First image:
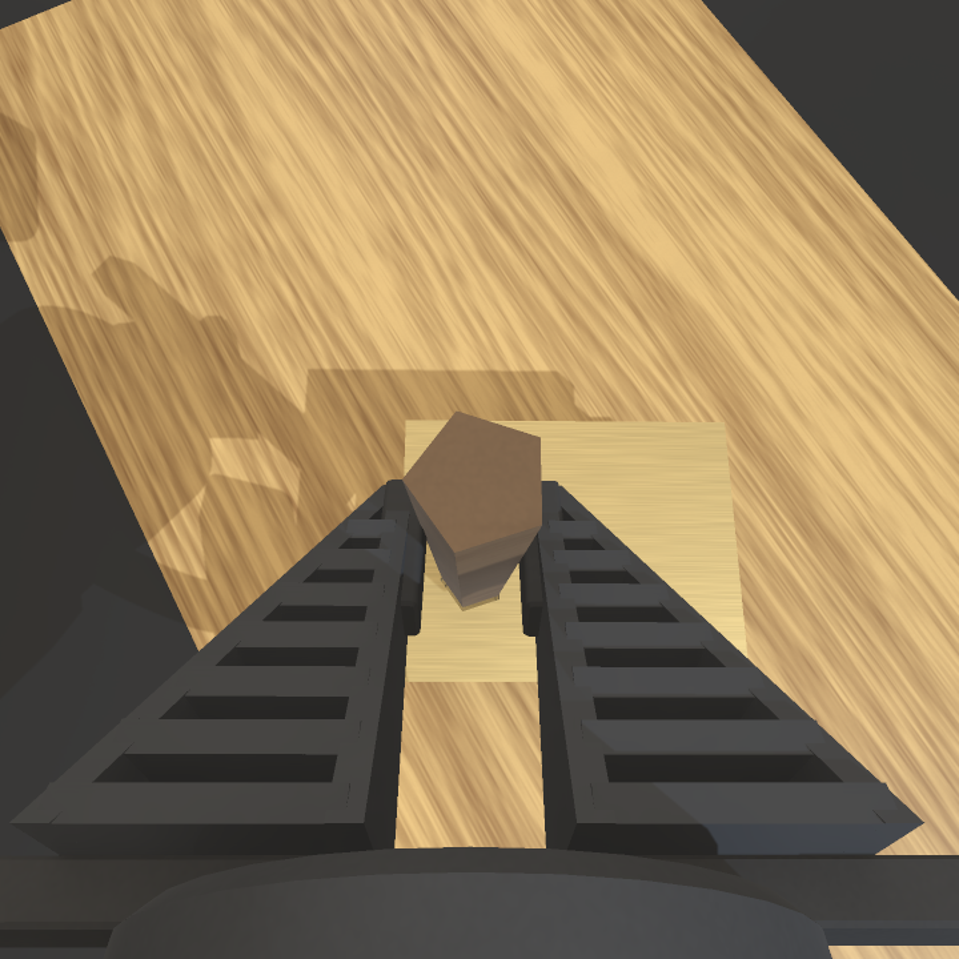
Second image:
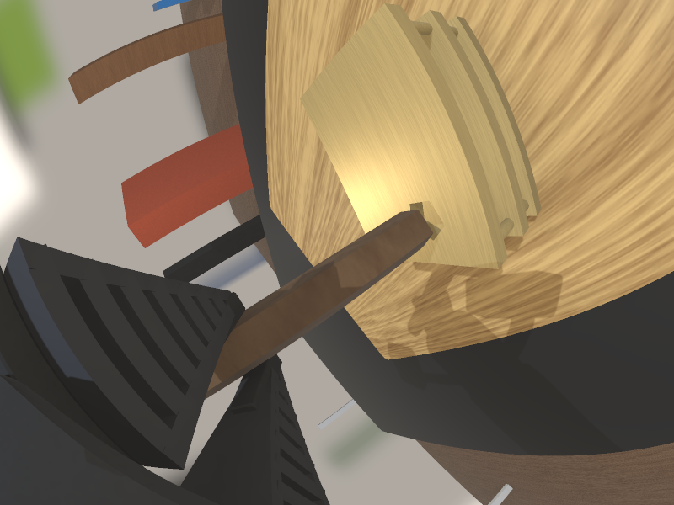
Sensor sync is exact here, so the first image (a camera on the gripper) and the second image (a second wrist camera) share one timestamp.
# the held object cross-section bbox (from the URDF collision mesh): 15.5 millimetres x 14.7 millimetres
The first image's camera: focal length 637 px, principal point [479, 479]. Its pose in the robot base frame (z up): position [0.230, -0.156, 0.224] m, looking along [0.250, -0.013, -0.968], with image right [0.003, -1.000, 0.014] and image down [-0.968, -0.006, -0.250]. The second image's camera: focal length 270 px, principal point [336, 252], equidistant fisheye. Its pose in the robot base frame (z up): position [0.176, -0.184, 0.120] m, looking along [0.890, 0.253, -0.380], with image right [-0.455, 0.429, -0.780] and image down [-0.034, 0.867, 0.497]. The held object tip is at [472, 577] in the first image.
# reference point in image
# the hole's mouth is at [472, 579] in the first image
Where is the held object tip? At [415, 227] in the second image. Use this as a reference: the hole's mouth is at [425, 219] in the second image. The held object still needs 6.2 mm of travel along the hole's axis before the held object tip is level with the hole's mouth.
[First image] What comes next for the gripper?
It's lined up and straight, so push it straight in.
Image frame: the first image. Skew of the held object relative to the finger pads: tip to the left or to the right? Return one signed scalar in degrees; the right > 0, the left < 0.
0
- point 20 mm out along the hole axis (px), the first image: [473, 571]
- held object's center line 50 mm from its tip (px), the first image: [474, 549]
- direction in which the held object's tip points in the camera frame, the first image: [-0.02, 0.25, 0.97]
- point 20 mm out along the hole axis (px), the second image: [389, 245]
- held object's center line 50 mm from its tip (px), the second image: [299, 307]
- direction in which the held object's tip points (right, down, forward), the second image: [0.78, -0.49, 0.38]
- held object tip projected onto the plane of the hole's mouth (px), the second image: [425, 219]
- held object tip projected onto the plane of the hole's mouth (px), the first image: [472, 579]
